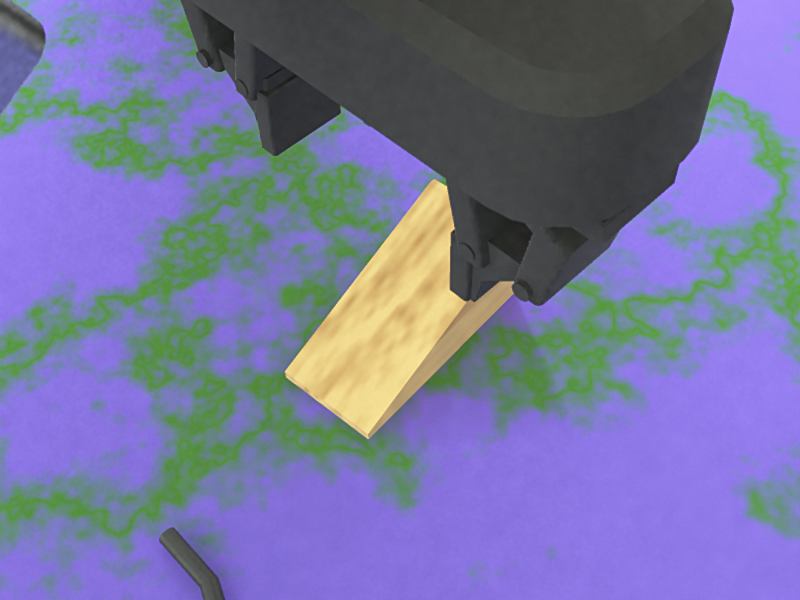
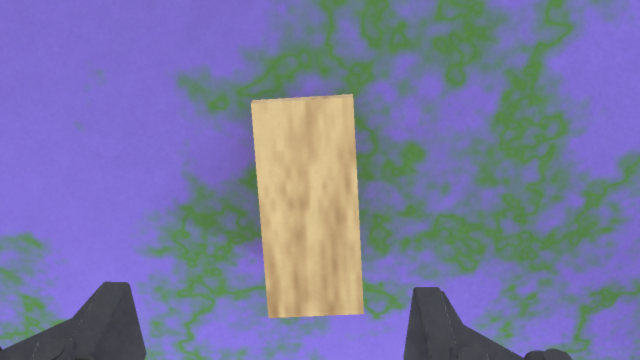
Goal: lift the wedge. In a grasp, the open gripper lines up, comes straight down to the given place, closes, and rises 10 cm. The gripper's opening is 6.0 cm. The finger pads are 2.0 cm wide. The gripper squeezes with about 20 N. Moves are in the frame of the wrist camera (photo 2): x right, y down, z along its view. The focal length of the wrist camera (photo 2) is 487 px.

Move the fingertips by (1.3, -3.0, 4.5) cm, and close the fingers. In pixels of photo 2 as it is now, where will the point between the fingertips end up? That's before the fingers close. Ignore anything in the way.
(327, 185)

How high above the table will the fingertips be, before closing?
1.8 cm

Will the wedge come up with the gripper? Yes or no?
No

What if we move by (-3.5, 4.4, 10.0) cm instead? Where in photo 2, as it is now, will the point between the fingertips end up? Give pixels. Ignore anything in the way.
(214, 357)

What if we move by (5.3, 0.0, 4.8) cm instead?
(450, 278)

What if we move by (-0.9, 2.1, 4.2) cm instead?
(257, 349)

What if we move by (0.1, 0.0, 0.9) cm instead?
(280, 309)

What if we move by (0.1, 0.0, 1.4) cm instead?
(281, 305)

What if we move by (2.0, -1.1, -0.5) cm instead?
(366, 274)
